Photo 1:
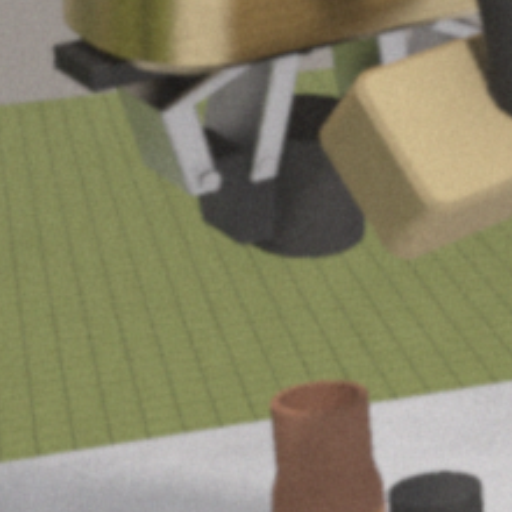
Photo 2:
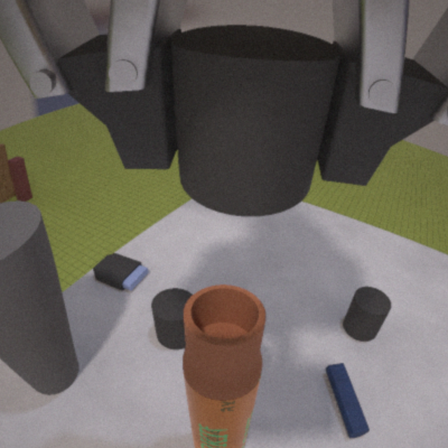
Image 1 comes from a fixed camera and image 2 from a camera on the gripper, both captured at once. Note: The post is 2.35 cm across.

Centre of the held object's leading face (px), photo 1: (303, 231)
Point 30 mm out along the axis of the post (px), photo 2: (230, 219)
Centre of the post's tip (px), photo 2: (225, 311)
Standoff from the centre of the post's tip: 40 mm

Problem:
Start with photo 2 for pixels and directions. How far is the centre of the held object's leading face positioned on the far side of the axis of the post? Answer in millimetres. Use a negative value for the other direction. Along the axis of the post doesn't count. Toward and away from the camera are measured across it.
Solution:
4

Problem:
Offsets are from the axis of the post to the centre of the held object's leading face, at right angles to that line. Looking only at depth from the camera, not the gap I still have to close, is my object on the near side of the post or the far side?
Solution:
It's on the far side.
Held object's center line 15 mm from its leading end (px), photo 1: (305, 174)
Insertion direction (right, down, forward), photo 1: [0.05, 0.98, 0.19]
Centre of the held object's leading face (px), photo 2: (245, 173)

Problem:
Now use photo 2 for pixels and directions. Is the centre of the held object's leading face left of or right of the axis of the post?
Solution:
Right

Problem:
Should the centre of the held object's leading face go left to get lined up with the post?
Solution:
Yes

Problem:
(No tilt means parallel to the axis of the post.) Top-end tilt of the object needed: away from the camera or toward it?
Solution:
The top end needs tilting 13° away from the camera.

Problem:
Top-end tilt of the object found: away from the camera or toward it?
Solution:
The top end is tilted 13° toward the camera.
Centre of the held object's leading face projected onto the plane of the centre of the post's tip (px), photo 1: (317, 389)
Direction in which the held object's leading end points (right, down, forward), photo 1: [-0.10, 0.93, 0.35]
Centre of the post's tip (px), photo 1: (319, 396)
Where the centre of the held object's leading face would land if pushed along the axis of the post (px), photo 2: (234, 302)
